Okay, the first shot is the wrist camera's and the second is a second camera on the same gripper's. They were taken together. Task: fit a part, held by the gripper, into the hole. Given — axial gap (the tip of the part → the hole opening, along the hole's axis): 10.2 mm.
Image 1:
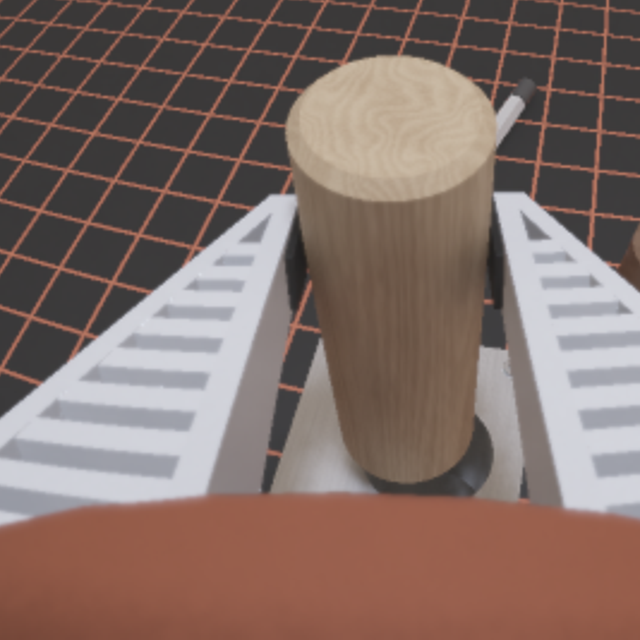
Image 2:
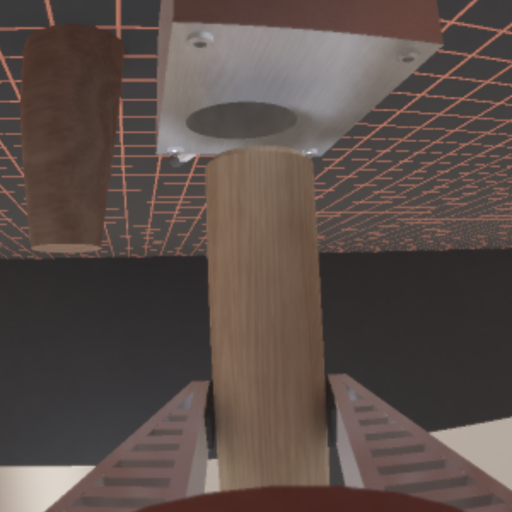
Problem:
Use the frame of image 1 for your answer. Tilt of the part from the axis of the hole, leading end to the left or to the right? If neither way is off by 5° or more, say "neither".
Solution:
neither
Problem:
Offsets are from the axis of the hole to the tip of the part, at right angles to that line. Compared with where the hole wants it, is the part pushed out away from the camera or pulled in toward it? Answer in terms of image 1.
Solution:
Pushed out
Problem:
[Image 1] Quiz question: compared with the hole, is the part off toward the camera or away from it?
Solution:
Away from it
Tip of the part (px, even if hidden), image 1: (407, 427)
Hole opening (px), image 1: (427, 452)
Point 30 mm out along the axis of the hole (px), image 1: (425, 387)
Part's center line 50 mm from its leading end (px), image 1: (399, 294)
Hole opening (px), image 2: (241, 121)
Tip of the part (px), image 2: (258, 159)
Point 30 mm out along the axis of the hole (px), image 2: (245, 234)
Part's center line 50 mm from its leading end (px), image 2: (267, 353)
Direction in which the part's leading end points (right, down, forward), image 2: [-0.05, -0.99, 0.14]
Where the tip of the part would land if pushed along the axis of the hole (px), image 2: (257, 122)
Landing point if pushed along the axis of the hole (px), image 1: (408, 447)
